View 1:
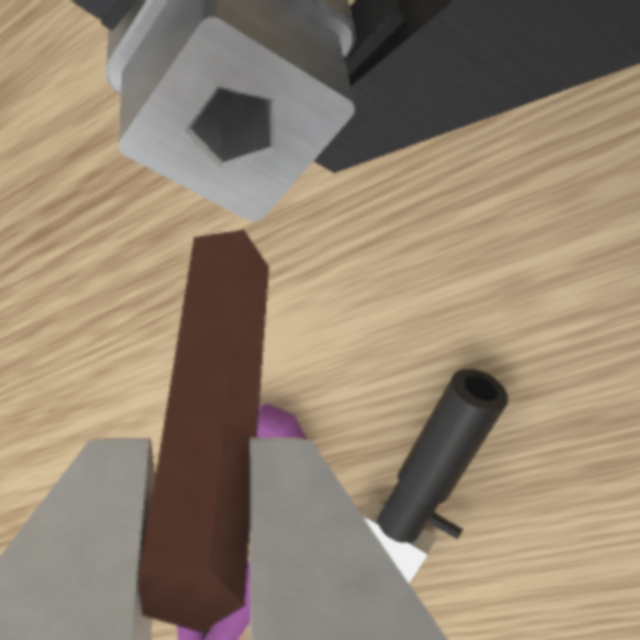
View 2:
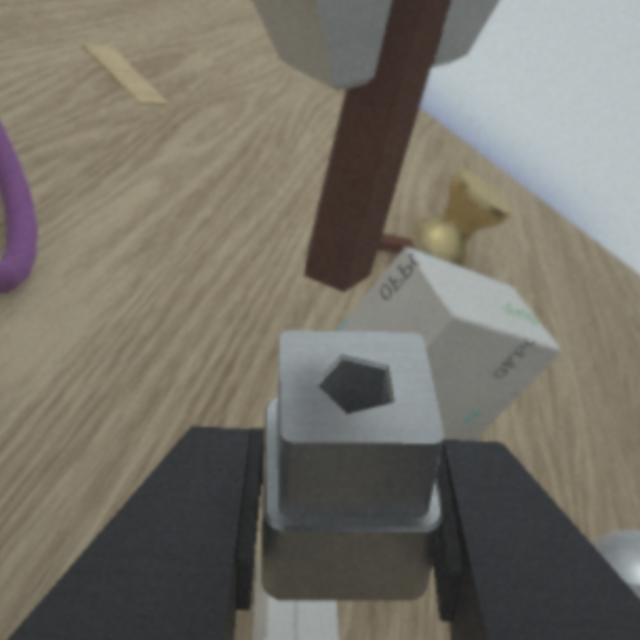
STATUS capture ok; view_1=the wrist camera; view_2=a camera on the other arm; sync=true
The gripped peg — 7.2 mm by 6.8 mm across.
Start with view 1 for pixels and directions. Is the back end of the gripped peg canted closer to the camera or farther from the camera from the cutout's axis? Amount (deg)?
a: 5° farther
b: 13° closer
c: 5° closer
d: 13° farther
c

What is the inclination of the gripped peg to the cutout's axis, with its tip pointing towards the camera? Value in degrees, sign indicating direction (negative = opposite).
-5

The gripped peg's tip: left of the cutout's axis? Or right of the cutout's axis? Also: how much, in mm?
2 mm left

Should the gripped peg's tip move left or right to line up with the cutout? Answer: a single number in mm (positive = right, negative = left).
+2

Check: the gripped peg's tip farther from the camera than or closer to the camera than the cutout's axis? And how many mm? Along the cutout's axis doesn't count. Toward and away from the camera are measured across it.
6 mm farther
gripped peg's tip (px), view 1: [226, 261]
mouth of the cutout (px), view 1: [235, 128]
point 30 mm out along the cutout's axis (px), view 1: [254, 377]
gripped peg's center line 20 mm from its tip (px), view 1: [207, 423]
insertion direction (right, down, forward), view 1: [-0.05, -0.78, 0.62]
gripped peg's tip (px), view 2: [334, 268]
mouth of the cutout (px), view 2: [357, 383]
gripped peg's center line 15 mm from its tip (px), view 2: [367, 143]
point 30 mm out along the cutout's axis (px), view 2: [386, 128]
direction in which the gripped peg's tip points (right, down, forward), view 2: [-0.18, 0.82, 0.54]
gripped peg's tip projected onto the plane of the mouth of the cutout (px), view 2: [328, 341]
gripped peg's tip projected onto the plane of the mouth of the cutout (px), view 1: [222, 189]
